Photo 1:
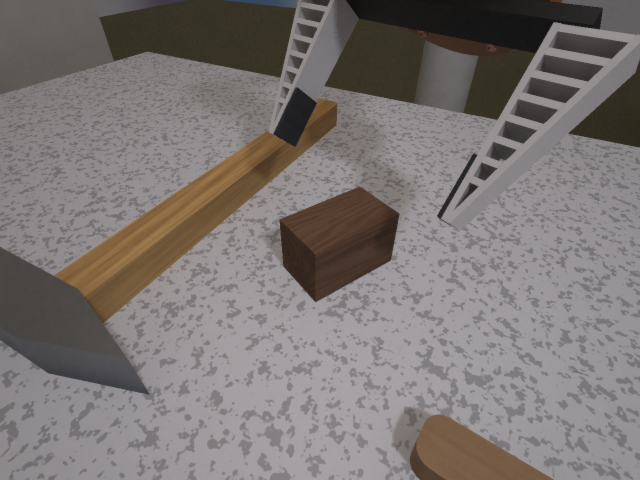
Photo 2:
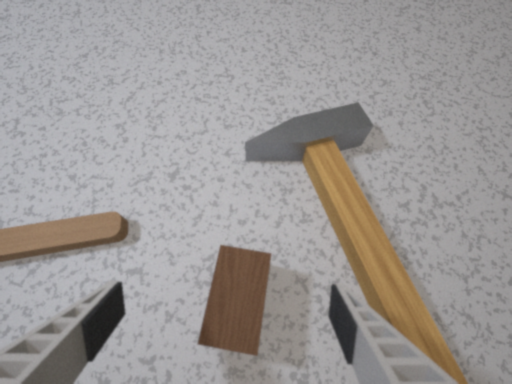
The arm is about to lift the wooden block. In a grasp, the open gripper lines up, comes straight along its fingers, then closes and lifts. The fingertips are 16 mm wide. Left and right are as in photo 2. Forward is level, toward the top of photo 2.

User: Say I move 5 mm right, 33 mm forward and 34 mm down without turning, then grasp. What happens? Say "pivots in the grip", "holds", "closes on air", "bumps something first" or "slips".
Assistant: holds
